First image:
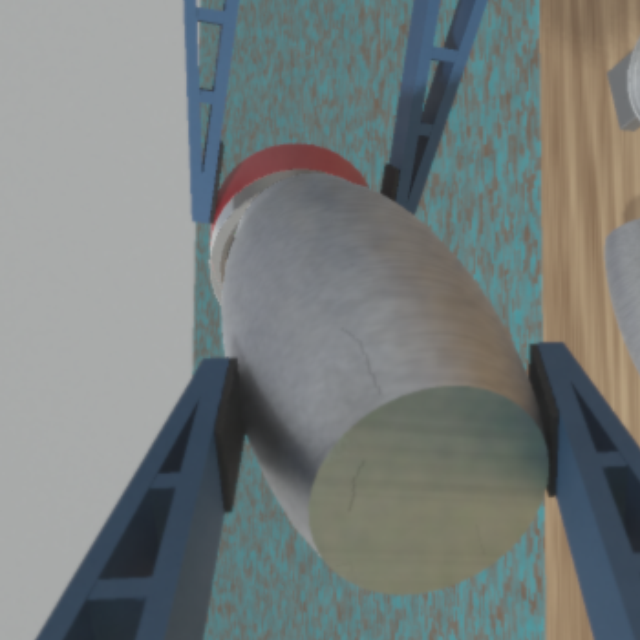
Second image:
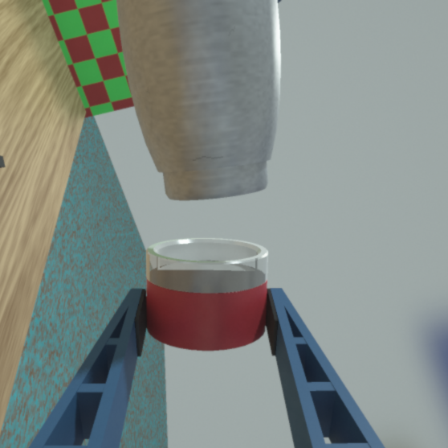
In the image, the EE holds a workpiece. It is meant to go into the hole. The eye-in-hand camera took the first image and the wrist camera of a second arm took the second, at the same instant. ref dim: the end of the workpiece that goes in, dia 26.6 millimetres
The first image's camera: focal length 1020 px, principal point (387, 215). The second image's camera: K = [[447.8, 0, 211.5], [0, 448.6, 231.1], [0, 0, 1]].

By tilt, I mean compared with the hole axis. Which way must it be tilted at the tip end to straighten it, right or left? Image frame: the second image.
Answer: left
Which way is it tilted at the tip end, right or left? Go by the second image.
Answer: right
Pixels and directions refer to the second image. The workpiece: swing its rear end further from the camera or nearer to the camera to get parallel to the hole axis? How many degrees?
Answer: further, 2 degrees
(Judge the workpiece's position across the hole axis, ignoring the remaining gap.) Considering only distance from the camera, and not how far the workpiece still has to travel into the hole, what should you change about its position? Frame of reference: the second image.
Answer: Move it farther from the camera
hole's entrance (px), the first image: (301, 268)
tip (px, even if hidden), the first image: (308, 241)
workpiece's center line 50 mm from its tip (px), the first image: (381, 390)
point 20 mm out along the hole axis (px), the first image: (308, 316)
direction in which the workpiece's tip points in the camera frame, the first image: [-0.27, -0.38, 0.89]
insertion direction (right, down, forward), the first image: [-0.14, -0.39, 0.91]
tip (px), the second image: (217, 192)
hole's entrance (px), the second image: (207, 248)
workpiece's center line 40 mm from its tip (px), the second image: (199, 27)
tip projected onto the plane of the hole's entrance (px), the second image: (216, 259)
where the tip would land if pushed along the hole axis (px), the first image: (301, 202)
